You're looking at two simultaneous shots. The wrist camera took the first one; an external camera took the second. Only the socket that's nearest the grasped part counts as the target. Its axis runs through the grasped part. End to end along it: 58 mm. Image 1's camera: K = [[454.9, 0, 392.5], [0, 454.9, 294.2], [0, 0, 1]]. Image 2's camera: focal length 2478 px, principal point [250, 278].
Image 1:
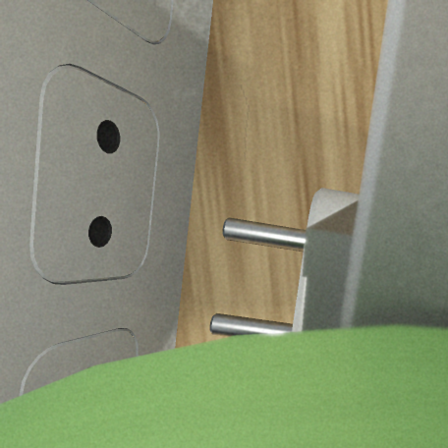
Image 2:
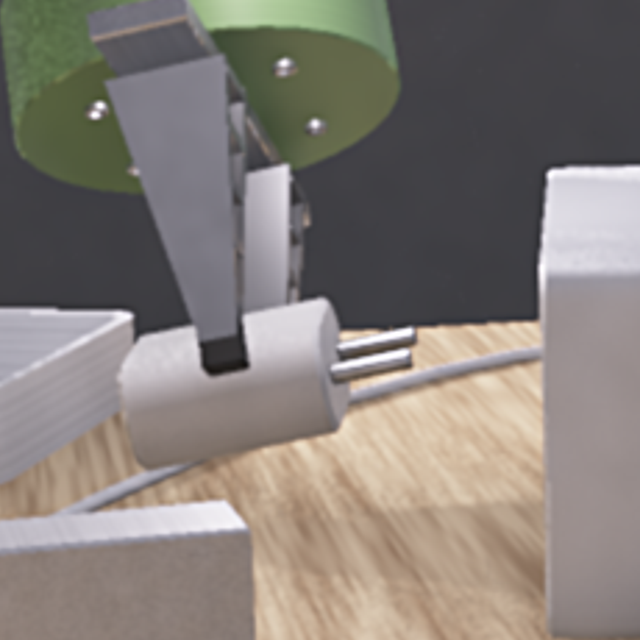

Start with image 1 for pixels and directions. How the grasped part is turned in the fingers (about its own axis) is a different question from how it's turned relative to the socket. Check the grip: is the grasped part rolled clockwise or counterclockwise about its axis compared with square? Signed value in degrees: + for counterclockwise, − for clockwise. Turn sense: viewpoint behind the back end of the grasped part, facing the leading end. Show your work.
Across its leading end, its midline runs from [211, 333] to [226, 217]
Square in the fingers, that would run from [220, 321] to [216, 223]
So it's rolled about 31° clockwise
=> -31
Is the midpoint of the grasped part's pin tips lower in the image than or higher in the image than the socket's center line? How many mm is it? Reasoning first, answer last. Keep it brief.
Leading end at [218, 276], socket at [104, 184]
Gap along the axis ≈ 26.9 mm
Pushed straight in, it lands at [92, 253]
Its miss has a component of 69.7 px down in the image
Scale that way ≈ 4.96 px/mm
Offset = 69.7 / 4.96 = 14.1 mm
=> Lower, 14.1 mm
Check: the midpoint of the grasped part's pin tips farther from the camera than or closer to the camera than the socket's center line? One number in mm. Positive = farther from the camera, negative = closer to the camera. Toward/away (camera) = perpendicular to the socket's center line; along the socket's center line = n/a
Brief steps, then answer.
Image 1: leading end at [218, 276], socket at [104, 184]
Image 2: leading end at [414, 347], socket at [547, 366]
Let g be the gap along the axis, d the offset away from image 1's camera, and s the offset downward in image 1
s ≈ 14.1 mm
In image 1 it looks 19.9 mm out along the axis: 0.78 g + 0.62 d - 0.05 s = 19.9
In image 2 it looks -4.3 mm across the axis (down is positive): 0.97 d - 0.25 s = -4.3
Solving: g = 27.1 mm, d = -0.8 mm
=> -0.8
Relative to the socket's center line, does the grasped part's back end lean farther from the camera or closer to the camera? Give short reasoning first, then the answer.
If it were straight, the grasped part would be seen about 64° from end-on
It's seen about 75° from end-on
Its back end leans 75 - 64 = 11° farther from the camera, so its leading end points closer to the camera
=> Farther
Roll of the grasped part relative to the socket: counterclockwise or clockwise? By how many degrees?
Clockwise, 3 degrees
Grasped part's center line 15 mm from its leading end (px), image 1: [295, 287]
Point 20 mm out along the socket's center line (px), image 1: [198, 200]
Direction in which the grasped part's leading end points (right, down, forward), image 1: [-0.98, -0.15, -0.10]
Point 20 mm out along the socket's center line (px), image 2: [445, 367]
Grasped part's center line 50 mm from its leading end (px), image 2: [177, 396]
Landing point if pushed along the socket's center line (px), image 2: [548, 345]
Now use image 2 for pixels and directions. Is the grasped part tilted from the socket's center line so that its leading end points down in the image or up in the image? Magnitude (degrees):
Up, 11 degrees
